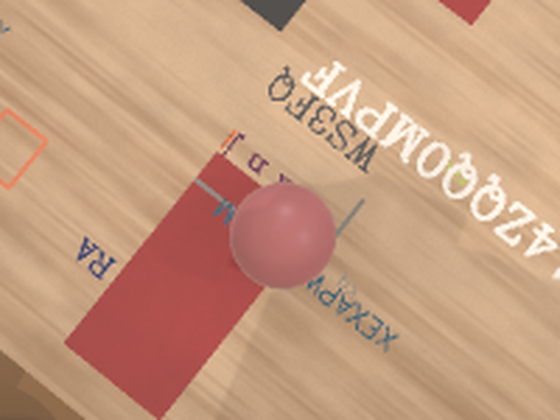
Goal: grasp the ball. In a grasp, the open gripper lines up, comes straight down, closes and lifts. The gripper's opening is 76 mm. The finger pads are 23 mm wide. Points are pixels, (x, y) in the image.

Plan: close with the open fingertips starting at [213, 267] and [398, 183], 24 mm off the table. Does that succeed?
Yes
